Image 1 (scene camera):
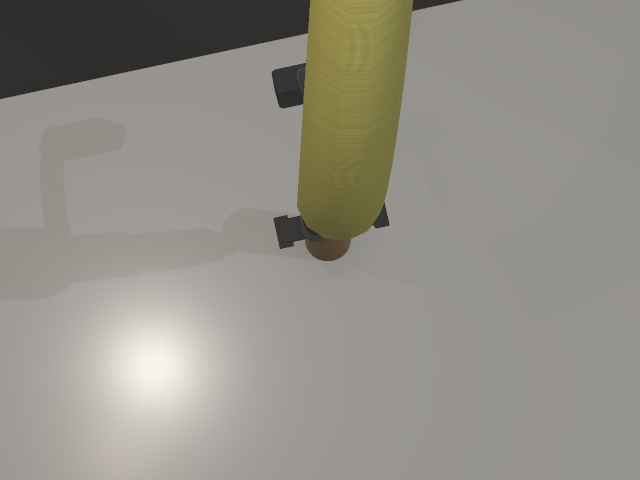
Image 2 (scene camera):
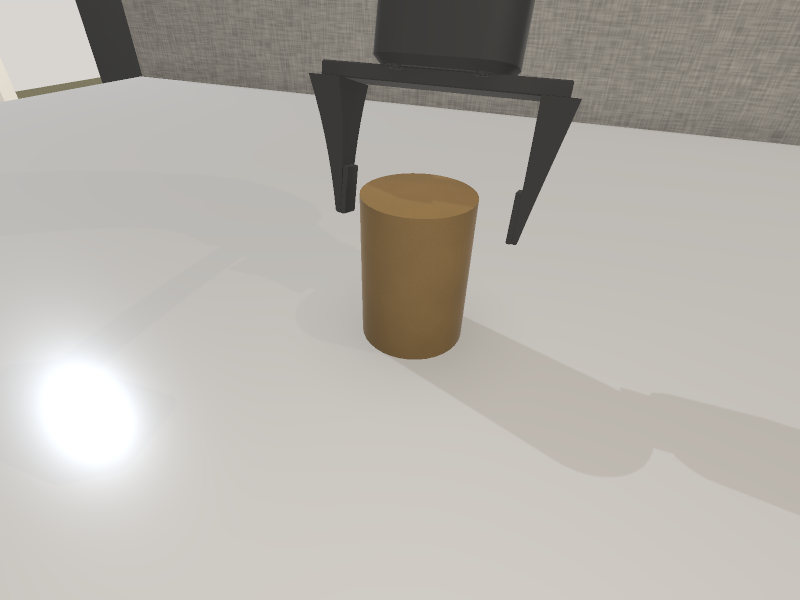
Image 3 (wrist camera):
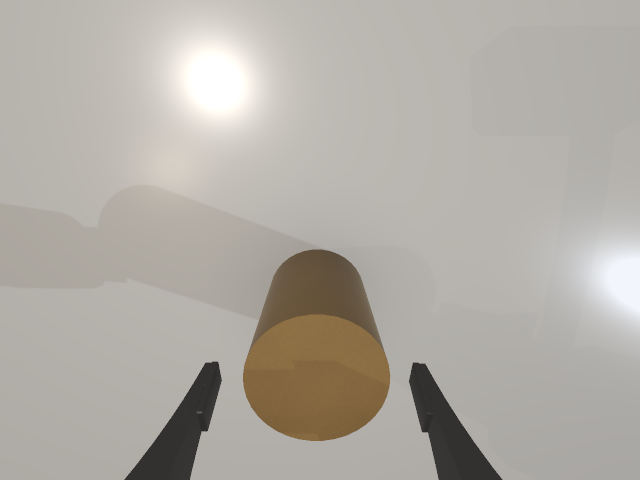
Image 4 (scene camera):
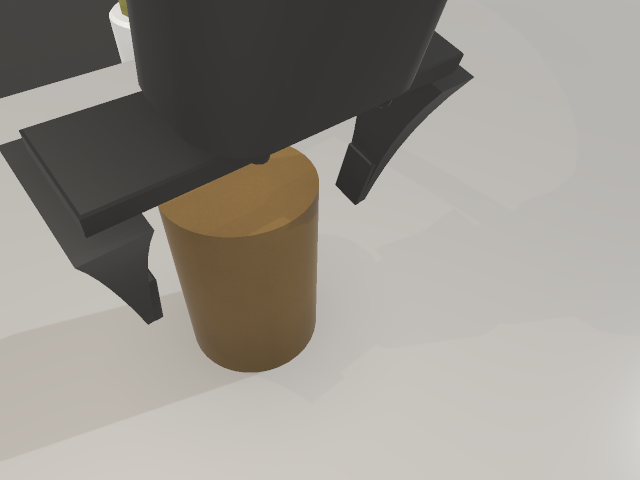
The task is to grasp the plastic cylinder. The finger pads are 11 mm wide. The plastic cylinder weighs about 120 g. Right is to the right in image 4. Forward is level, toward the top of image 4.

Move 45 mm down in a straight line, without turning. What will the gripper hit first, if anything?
The plastic cylinder
